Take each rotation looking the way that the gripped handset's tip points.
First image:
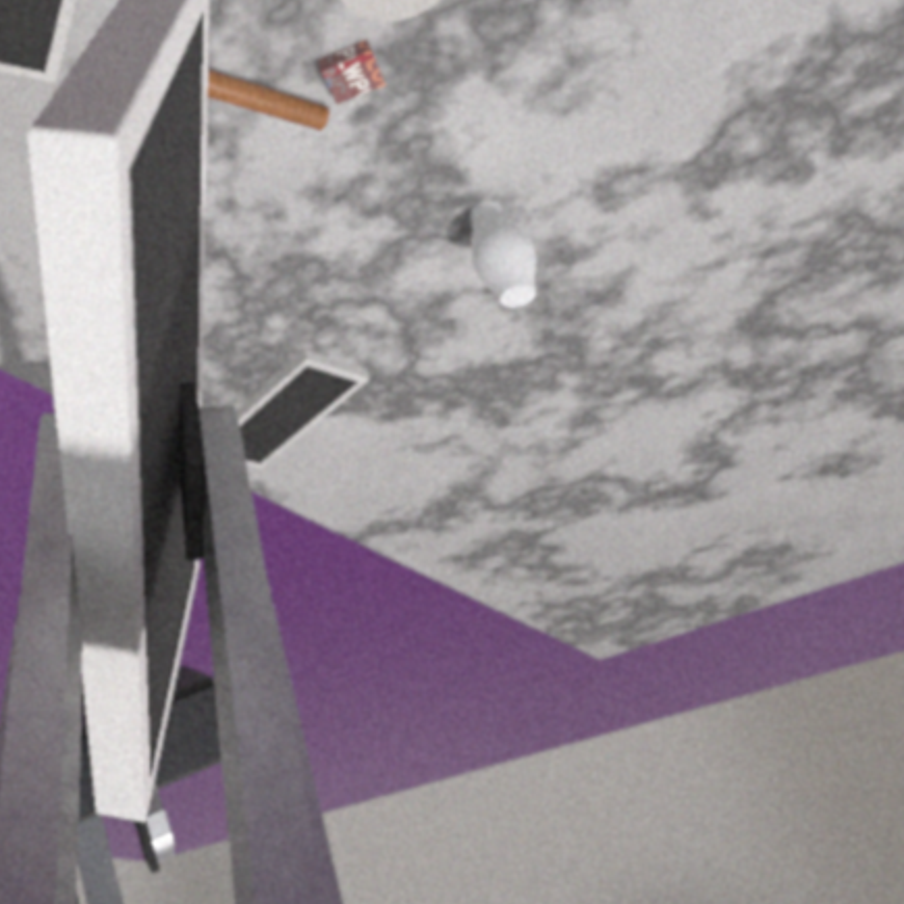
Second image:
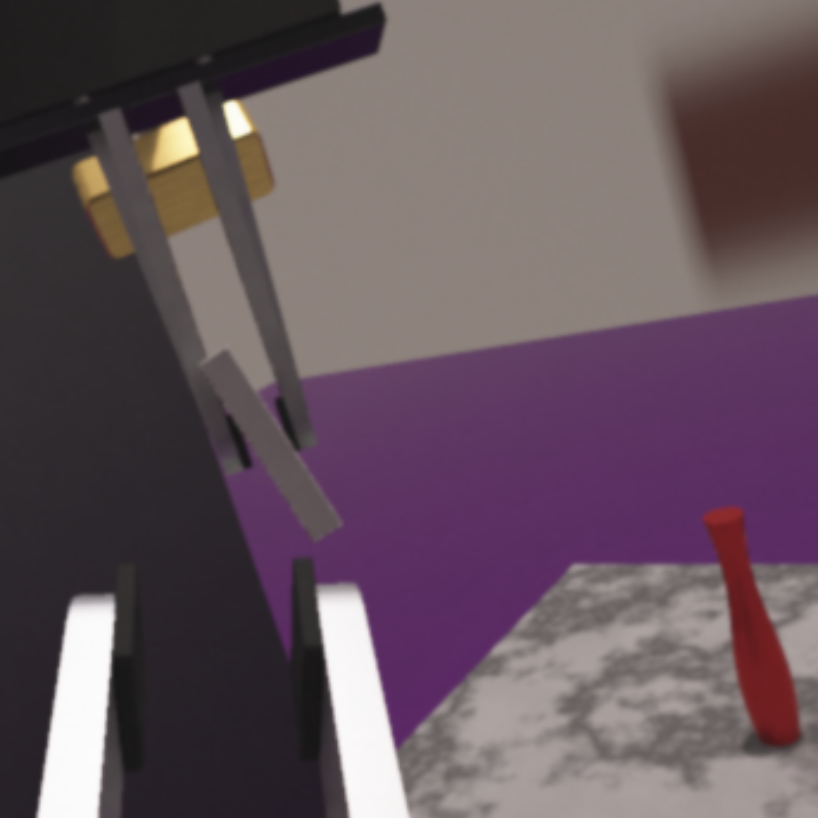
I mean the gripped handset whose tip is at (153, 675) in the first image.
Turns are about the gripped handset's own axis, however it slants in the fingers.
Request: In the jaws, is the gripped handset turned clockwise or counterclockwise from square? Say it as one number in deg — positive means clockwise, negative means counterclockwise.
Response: 14
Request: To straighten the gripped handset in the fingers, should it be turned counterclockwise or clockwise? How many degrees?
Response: 14° counterclockwise
